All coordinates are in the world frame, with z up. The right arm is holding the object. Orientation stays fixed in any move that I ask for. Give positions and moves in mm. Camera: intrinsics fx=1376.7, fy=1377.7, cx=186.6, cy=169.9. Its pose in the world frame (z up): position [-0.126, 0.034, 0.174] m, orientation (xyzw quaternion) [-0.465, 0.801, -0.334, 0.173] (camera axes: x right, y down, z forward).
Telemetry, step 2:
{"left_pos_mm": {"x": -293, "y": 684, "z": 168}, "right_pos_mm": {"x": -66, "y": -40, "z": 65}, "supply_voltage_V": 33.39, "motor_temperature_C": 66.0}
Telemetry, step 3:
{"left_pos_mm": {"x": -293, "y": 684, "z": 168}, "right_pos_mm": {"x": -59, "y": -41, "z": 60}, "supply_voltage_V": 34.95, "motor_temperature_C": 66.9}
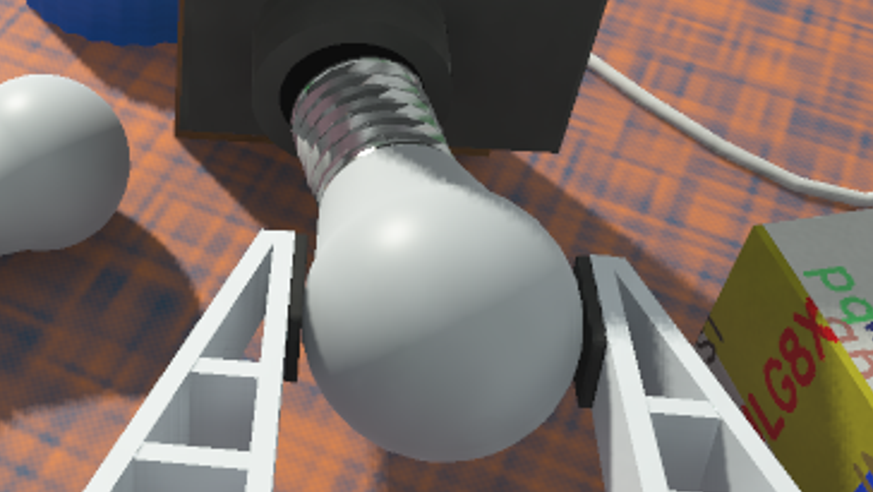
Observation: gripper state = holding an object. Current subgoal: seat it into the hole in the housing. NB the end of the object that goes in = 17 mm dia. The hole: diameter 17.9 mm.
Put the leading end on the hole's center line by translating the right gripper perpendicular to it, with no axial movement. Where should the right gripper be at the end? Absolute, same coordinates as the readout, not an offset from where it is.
{"x": -59, "y": -41, "z": 60}
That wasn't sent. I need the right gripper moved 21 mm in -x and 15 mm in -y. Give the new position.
{"x": -80, "y": -56, "z": 60}
